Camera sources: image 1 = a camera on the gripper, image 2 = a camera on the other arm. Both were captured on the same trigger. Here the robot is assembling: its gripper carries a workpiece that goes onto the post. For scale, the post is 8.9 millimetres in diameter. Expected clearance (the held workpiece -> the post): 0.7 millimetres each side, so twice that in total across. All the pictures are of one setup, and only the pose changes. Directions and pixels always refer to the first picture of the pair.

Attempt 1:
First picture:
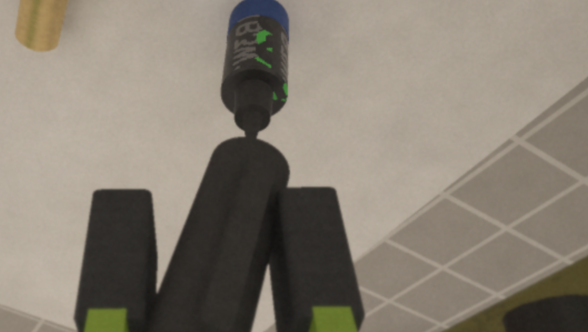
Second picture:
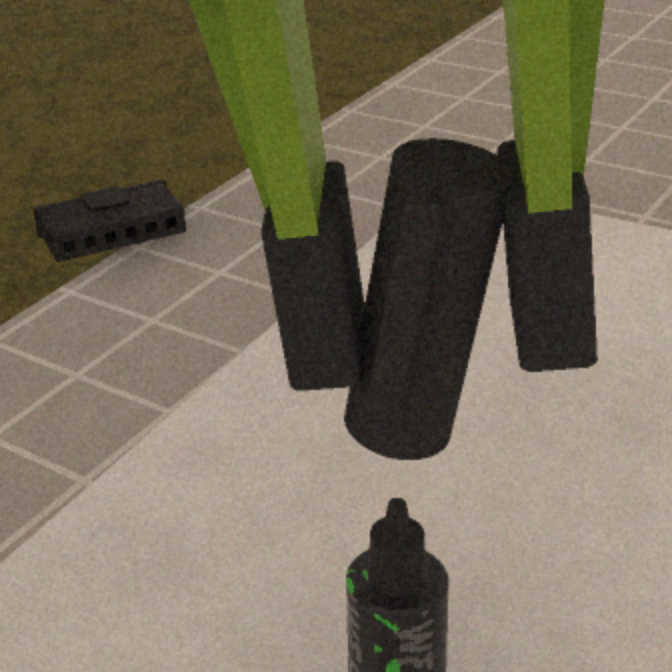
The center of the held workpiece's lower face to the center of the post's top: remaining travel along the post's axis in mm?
23.5 mm

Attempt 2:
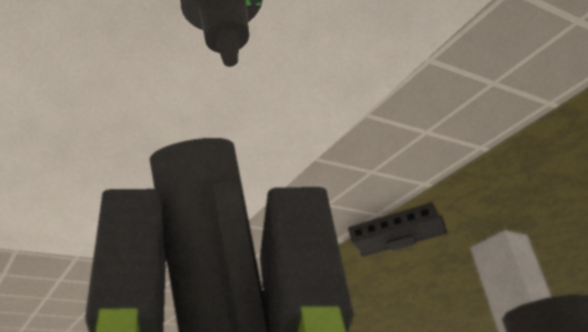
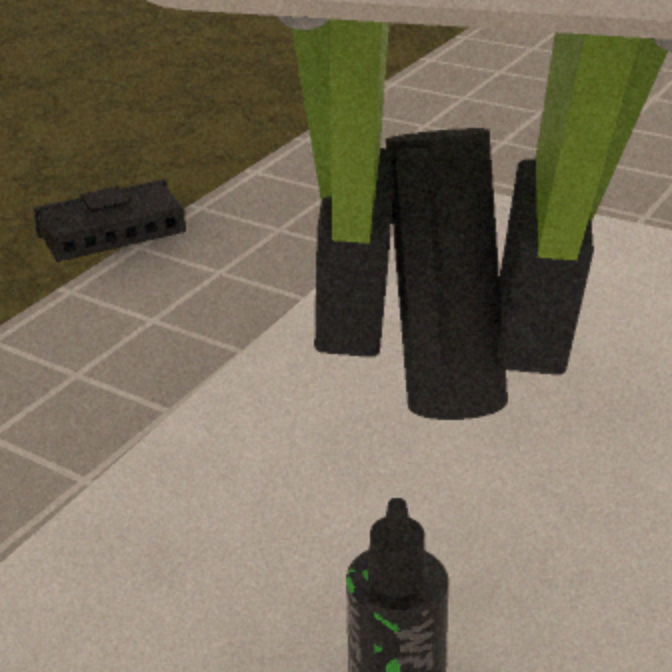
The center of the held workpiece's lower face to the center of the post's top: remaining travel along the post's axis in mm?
18.1 mm

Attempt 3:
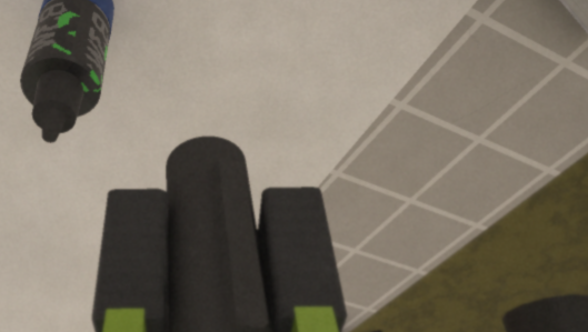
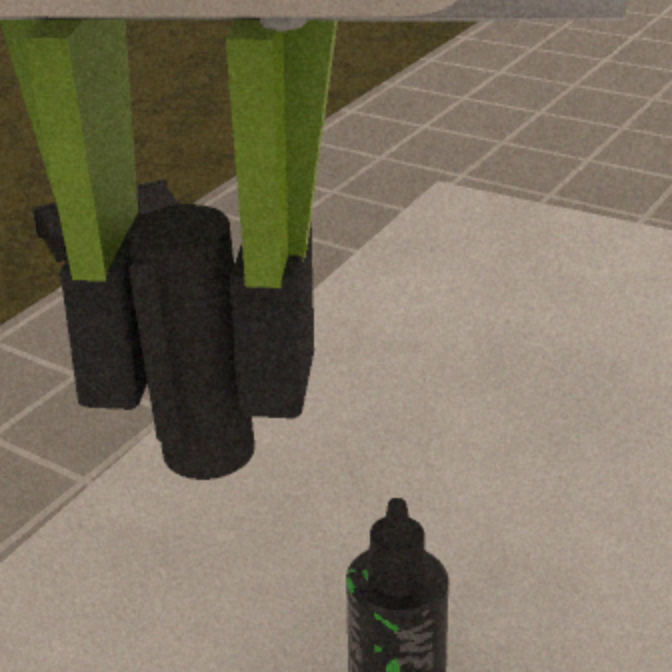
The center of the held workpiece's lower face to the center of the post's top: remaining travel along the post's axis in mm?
7.4 mm

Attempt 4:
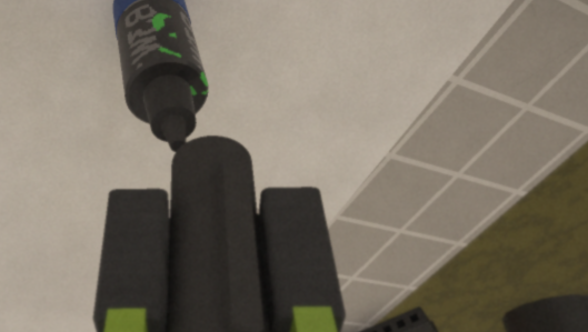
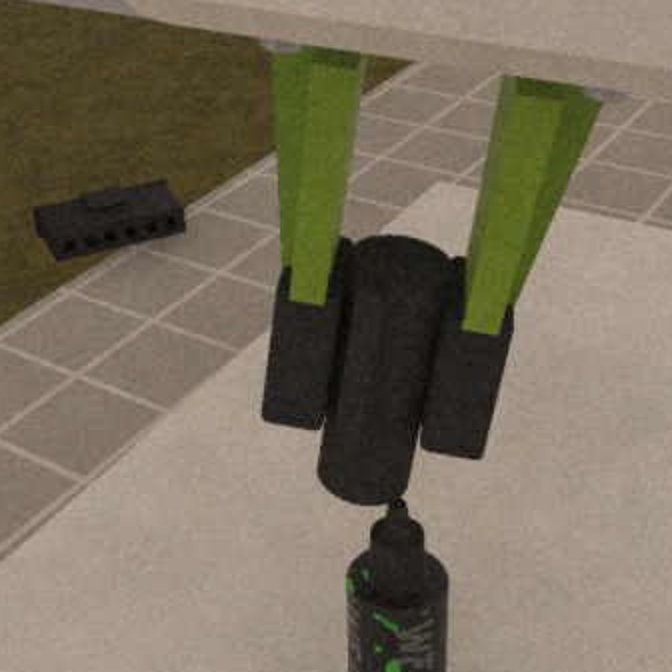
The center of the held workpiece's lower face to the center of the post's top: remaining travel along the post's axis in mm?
1.9 mm

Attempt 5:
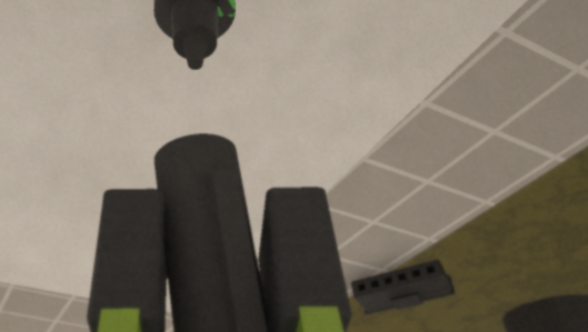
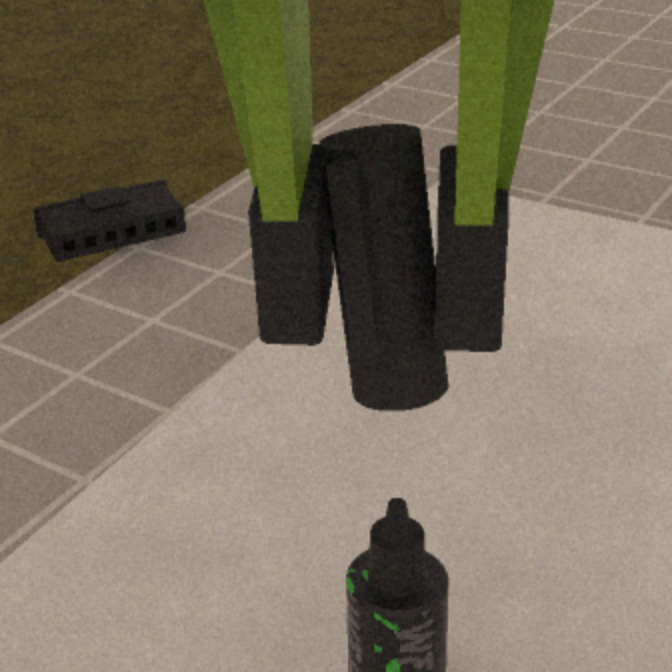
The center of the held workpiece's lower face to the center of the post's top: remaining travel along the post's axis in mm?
16.6 mm

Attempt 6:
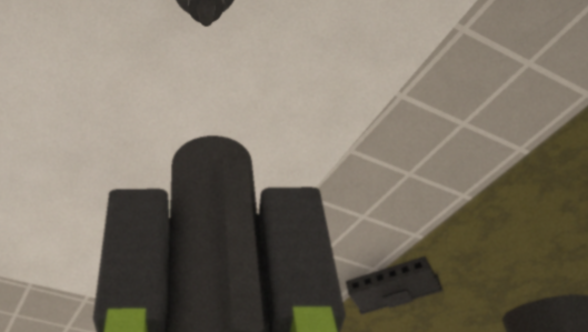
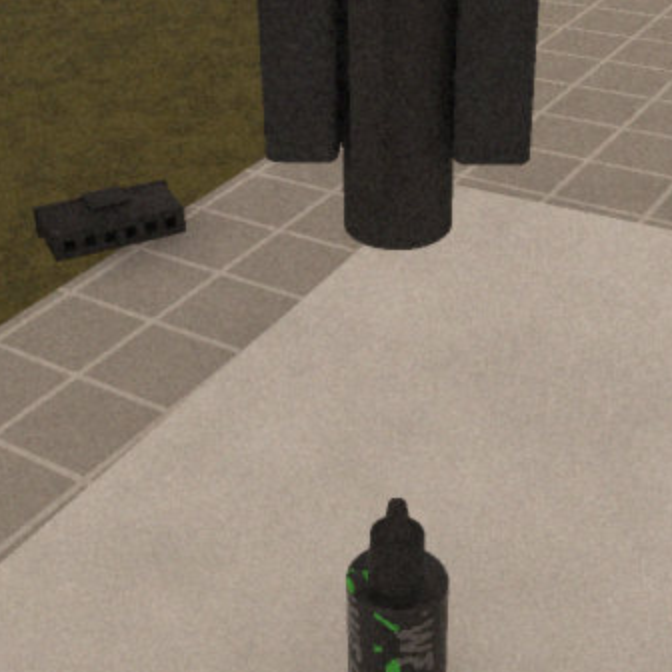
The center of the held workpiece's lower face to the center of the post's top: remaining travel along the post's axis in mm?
45.5 mm
